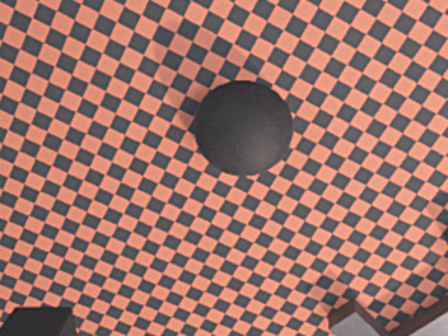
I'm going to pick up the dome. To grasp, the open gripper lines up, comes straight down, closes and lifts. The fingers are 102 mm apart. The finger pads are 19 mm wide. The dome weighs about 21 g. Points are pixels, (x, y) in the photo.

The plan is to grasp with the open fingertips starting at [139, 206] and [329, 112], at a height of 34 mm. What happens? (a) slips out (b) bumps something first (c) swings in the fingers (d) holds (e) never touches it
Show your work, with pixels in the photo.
Way in: clear.
Between the pads: nothing. They close 9 mm short of it.
Answer: e
